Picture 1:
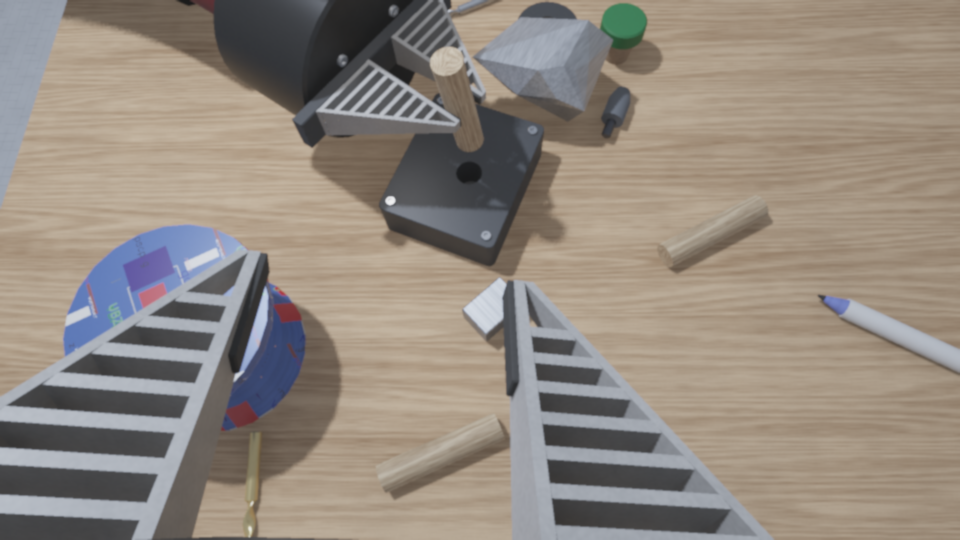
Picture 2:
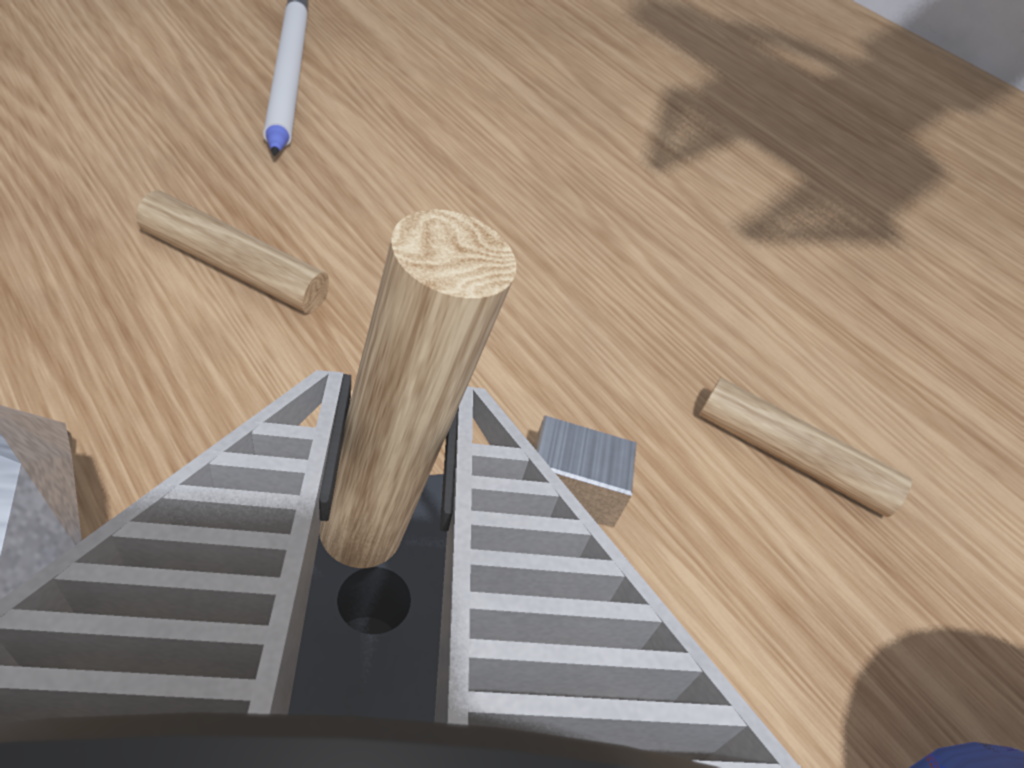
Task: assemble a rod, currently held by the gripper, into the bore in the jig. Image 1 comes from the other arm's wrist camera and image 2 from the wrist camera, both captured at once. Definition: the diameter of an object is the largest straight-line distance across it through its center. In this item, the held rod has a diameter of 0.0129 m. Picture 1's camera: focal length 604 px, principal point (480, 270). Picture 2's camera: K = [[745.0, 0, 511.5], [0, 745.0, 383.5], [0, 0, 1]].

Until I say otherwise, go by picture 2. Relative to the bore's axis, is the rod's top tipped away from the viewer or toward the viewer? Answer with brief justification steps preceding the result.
If it were straight, the rod would be seen about 32° from end-on
It's seen about 29° from end-on
Its top leans 32 - 29 = 3° toward the viewer, so its leading end points away from the viewer
=> toward
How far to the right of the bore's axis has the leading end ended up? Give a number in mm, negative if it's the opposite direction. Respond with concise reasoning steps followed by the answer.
Leading end at (361, 529), bore at (374, 599)
Gap along the axis ≈ 24.3 mm
Pushed straight in, it lands at (351, 602)
Its miss has a component of 22.1 px to the left
Scale that way ≈ 5.6 px/mm
Offset = 22.1 / 5.6 = 3.9 mm
=> -3.9
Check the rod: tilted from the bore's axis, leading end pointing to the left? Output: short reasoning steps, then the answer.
Leading end at (361, 529)
50 mm back along its center line: (435, 309)
If it were straight, that would be at (393, 283)
The difference has a component of 45.3 px to the right
At about 9.25 px/mm, that's 45.3 / 9.25 = 4.9 mm
Its top leans asin(4.9 / 50) = 6° that way, so its leading end points to the left
=> yes
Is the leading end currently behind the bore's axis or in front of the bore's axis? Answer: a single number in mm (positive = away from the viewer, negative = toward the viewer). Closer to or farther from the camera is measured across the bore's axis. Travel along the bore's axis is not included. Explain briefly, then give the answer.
Picture 2: leading end at (361, 529), bore at (374, 599)
Picture 1: leading end at (469, 139), bore at (469, 172)
Let g be the gap along the axis, d the offset away from picture 2's camera, and s the offset to the right in picture 2
s ≈ -4.0 mm
In picture 2 it looks 10.1 mm out along the axis: 0.46 g + 0.89 d + 0.03 s = 10.1
In picture 1 it looks 15.3 mm out along the axis: 0.5 g - 0.58 d - 0.64 s = 15.3
Solving: g = 24.3 mm, d = -1.1 mm
=> -1.1
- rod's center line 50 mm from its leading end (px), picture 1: (450, 74)
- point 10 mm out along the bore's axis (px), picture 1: (468, 162)
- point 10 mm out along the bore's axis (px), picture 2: (379, 572)
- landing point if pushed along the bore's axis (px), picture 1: (472, 166)
